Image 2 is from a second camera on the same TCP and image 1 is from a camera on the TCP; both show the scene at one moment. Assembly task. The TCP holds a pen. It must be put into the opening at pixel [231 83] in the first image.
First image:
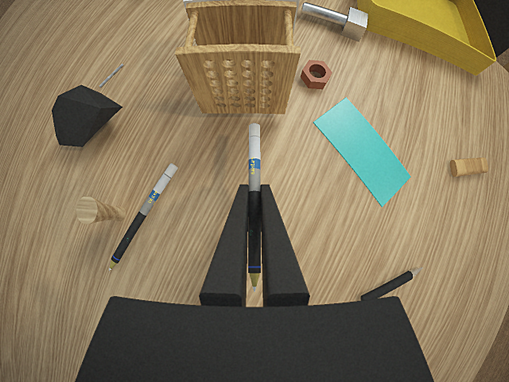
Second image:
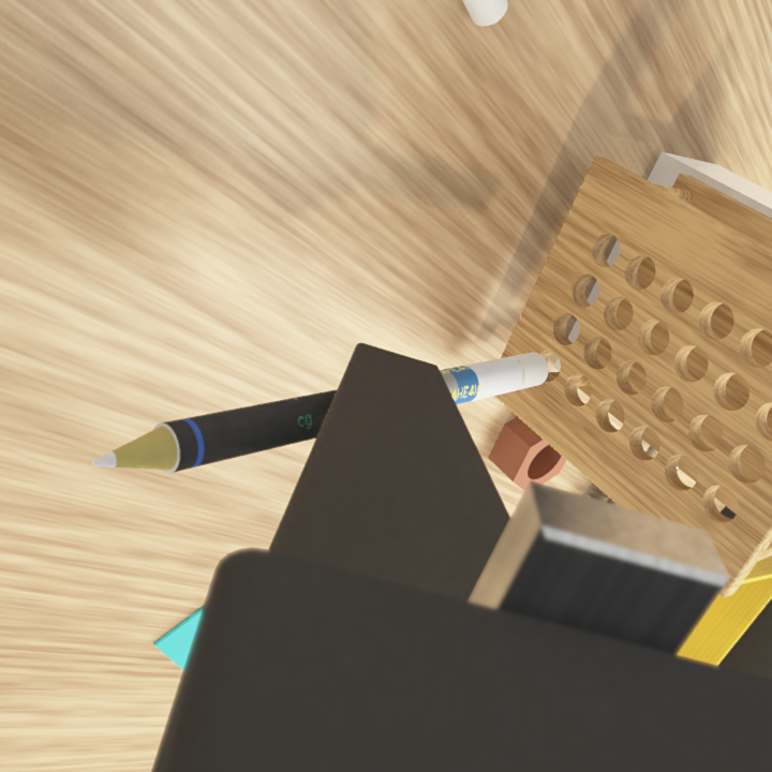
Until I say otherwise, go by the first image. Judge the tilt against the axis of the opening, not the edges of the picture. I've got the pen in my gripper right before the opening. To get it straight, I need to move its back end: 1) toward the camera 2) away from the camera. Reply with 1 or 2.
2
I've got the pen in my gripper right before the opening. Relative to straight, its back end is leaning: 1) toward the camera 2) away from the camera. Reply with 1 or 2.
1
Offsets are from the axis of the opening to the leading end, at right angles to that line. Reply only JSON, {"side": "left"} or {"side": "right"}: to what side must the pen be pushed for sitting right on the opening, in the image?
{"side": "left"}
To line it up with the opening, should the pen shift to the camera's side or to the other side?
the camera's side
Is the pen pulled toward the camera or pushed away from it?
pushed
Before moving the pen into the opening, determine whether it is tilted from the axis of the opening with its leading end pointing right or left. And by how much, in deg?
0.8 deg left
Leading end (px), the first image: (254, 124)
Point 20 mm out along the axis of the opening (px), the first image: (230, 108)
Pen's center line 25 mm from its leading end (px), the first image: (254, 155)
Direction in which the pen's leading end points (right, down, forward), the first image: [0.00, -0.97, 0.25]
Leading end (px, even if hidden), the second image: (536, 368)
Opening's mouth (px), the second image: (690, 363)
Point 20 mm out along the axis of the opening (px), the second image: (644, 366)
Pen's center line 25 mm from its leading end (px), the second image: (474, 381)
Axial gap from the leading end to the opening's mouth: 22 mm
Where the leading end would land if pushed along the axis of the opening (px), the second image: (589, 365)
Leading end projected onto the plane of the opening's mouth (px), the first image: (255, 99)
